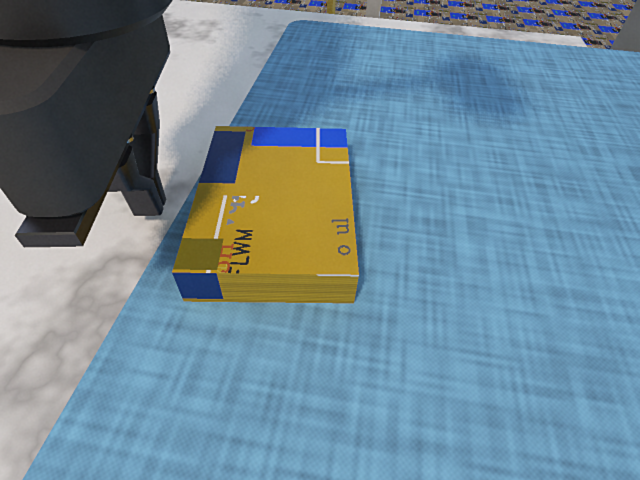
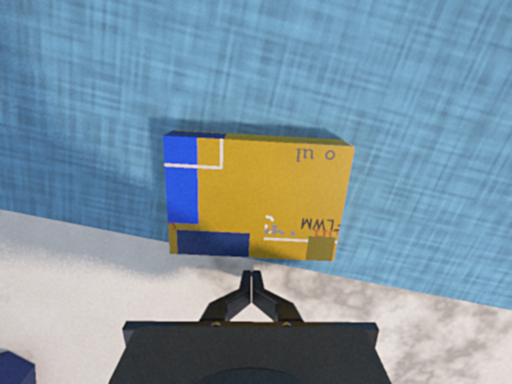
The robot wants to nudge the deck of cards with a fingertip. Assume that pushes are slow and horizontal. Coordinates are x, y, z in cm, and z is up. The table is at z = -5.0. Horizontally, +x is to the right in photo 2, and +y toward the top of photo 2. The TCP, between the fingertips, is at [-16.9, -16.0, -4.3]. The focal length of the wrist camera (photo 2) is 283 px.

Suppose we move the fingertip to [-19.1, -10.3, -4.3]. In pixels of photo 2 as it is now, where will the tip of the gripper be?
[214, 198]

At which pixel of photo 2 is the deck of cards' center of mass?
[255, 197]

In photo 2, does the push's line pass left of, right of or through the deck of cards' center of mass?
Left of it

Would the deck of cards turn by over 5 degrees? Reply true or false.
true

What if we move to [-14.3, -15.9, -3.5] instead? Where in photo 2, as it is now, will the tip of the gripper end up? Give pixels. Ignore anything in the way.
[293, 284]

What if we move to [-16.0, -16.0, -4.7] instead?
[266, 274]

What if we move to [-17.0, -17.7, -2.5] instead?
[250, 320]

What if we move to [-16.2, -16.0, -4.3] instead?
[263, 278]

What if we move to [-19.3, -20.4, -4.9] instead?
[219, 322]
